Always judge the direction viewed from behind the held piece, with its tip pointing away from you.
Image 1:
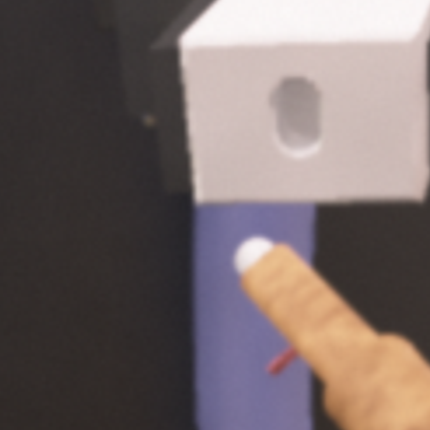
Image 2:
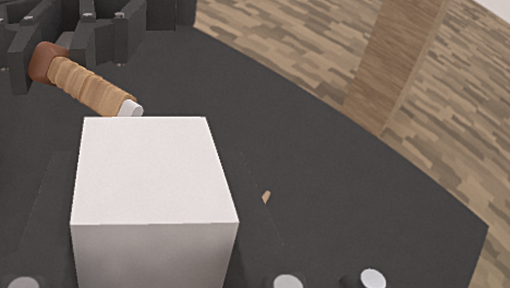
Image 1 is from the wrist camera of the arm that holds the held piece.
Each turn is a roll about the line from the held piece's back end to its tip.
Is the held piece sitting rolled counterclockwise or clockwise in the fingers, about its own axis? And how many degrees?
30° counterclockwise
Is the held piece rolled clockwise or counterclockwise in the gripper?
Counterclockwise
